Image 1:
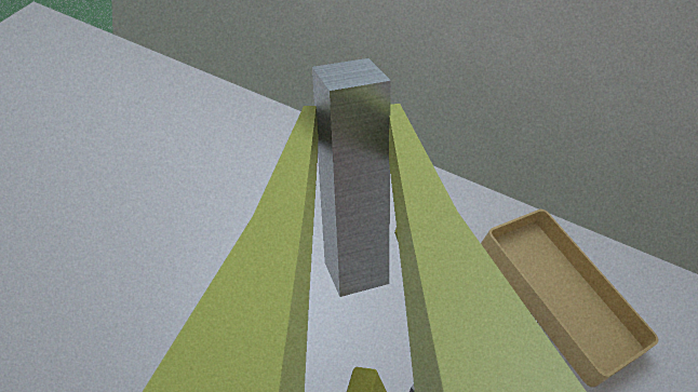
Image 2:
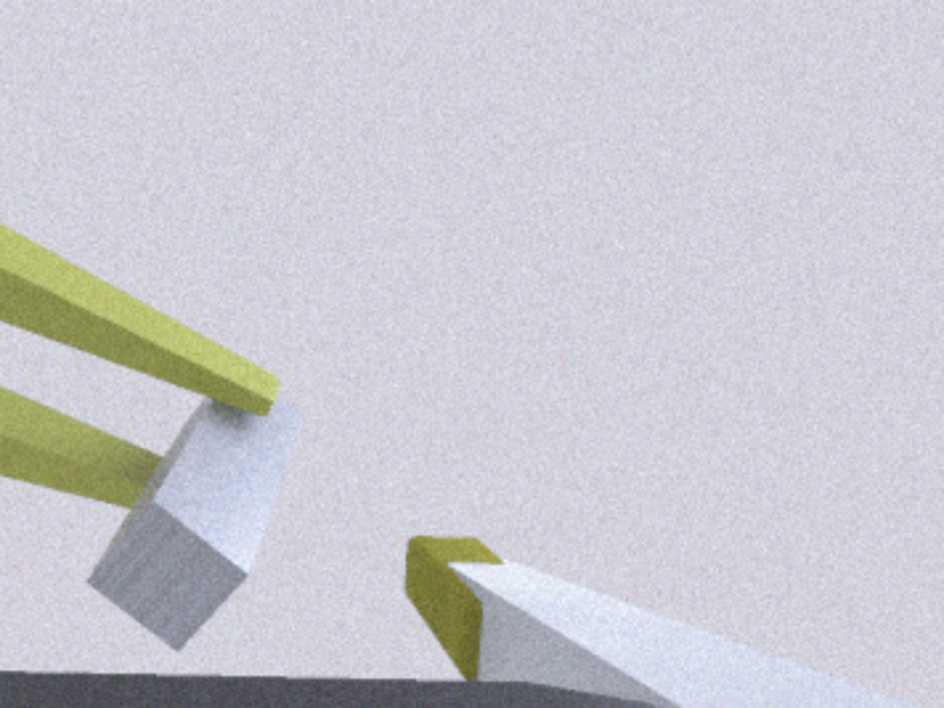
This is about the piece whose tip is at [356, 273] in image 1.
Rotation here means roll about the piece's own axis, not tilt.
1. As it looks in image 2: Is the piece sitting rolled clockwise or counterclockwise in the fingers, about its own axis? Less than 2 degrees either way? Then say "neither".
clockwise
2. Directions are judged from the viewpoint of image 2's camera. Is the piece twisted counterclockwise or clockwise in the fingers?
clockwise
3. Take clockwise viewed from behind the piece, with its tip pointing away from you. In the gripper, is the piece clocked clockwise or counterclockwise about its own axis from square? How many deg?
18 degrees counterclockwise
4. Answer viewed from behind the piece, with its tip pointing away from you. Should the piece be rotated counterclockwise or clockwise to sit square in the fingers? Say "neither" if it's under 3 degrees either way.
clockwise
